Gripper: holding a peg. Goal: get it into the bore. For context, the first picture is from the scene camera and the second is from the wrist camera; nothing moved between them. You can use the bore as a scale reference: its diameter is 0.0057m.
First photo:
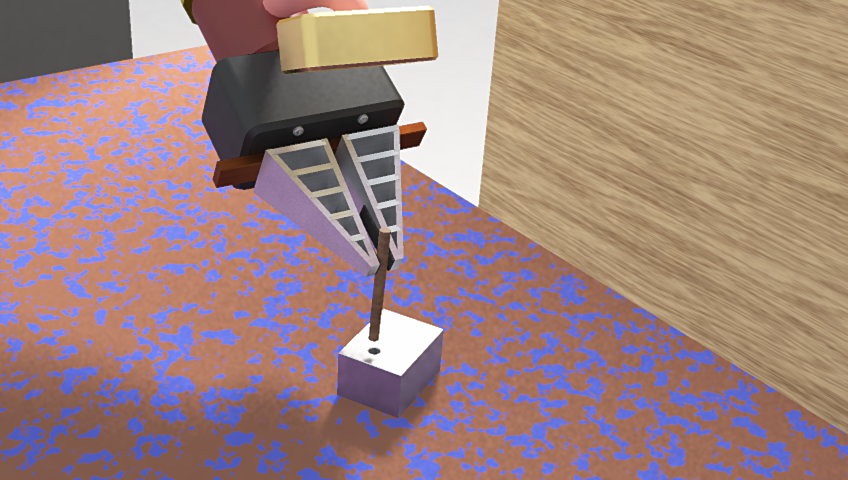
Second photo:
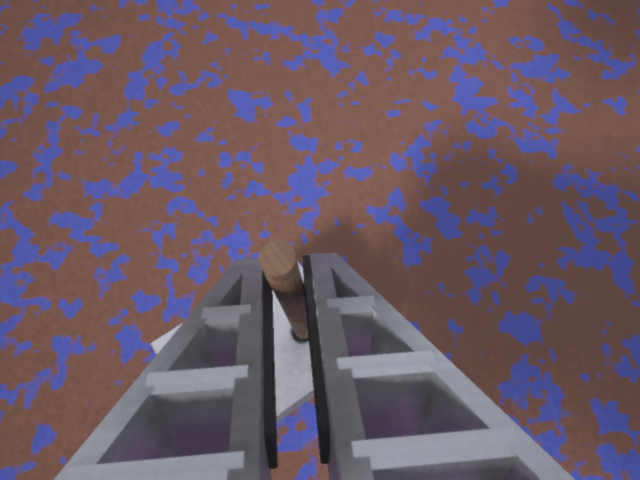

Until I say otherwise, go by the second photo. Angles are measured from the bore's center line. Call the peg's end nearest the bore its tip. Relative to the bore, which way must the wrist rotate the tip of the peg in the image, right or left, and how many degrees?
Left, 4 degrees

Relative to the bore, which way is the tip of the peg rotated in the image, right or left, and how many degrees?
Right, 4 degrees

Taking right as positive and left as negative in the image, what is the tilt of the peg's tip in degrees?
4°

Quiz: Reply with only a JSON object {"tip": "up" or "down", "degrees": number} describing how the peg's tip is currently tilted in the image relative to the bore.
{"tip": "up", "degrees": 3}

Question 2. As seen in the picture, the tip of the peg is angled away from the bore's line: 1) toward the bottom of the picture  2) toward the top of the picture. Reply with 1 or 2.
2
